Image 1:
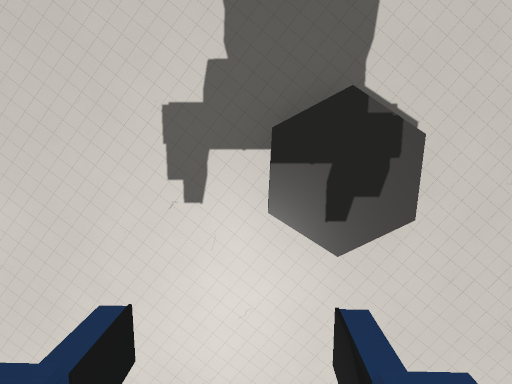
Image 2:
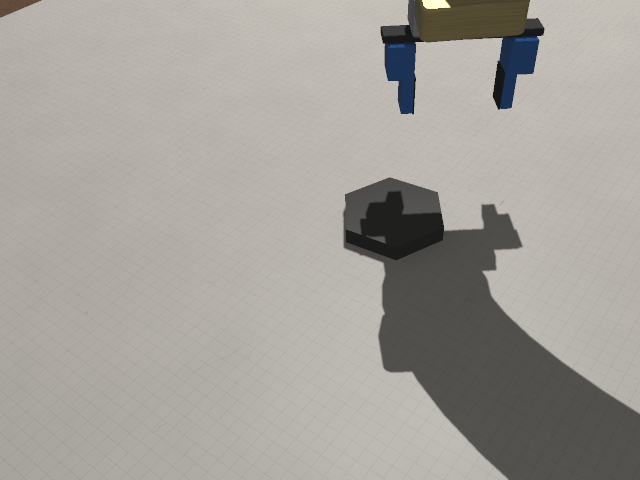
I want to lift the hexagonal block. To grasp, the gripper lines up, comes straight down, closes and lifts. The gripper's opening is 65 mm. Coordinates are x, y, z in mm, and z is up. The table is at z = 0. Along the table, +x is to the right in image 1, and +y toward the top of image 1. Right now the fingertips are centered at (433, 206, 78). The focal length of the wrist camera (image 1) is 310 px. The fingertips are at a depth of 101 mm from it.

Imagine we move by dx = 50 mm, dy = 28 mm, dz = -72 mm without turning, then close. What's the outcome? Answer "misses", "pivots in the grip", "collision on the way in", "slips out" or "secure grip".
collision on the way in

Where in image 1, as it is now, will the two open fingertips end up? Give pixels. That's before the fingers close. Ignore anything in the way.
(278, 207) and (400, 208)

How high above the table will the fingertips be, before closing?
6 mm

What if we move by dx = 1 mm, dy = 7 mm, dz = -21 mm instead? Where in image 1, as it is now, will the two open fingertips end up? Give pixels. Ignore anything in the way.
(158, 283) and (325, 286)

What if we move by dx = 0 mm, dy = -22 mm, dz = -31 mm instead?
(166, 335) and (315, 338)

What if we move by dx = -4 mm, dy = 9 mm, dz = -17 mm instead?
(140, 284) and (312, 286)

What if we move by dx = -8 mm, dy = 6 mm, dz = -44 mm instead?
(155, 263) and (294, 265)
